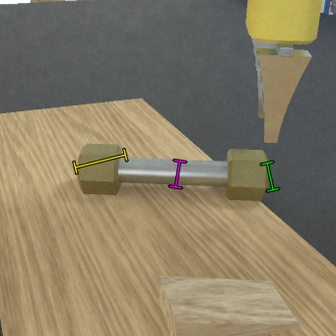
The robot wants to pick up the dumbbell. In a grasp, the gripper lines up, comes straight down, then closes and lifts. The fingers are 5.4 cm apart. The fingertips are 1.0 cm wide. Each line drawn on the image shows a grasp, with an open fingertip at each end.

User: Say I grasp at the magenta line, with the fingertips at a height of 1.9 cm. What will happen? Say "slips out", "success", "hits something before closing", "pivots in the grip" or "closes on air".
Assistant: success
